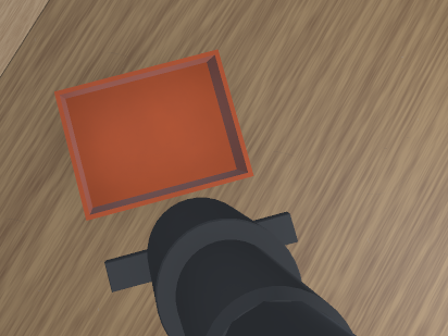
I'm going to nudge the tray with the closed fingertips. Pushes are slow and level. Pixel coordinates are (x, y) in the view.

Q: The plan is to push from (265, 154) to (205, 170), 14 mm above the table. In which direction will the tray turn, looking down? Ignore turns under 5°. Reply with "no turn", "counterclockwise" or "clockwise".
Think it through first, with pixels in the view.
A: In the view, it goes mostly left.
The center of mass is at (151, 133).
The push's line passes below the center of mass.
Pushing left, below the center of mass, turns it clockwise.
Answer: clockwise
